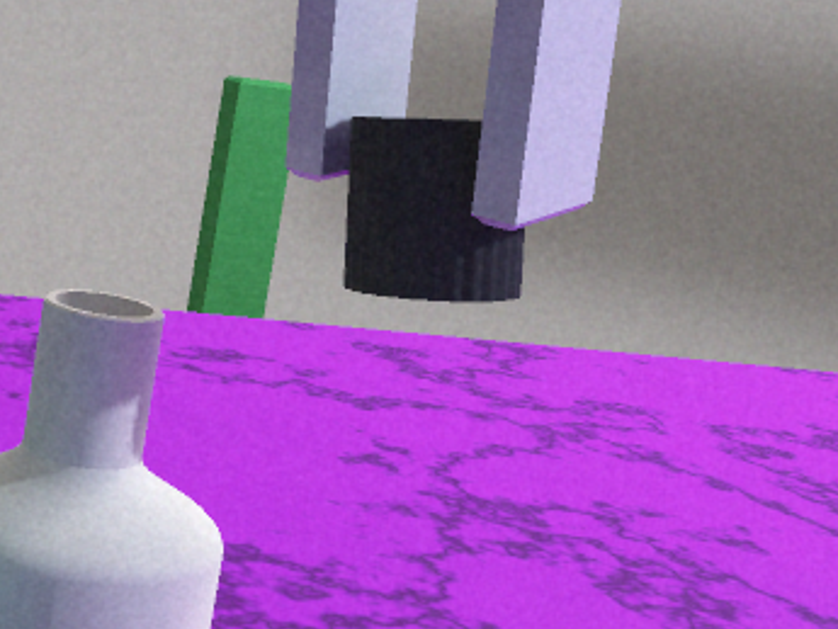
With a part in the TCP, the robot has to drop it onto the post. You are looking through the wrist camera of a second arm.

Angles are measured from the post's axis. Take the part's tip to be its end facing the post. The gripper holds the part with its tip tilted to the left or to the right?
The tip is tilted to the right.

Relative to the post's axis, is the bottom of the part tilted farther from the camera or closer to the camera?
Closer

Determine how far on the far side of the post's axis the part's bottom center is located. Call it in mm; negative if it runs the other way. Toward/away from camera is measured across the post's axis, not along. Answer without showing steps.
8.7

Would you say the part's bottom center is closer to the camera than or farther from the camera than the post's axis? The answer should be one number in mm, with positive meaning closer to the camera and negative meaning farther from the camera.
-8.7
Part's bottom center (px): [430, 290]
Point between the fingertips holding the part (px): [432, 192]
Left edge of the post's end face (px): [44, 293]
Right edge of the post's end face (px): [164, 314]
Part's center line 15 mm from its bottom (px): [437, 168]
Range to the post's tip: 18.8 cm
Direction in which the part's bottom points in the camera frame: [-0.03, 1.00, 0.09]
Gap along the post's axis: 6.9 mm
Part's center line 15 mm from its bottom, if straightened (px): [453, 170]
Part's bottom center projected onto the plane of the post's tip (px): [420, 345]
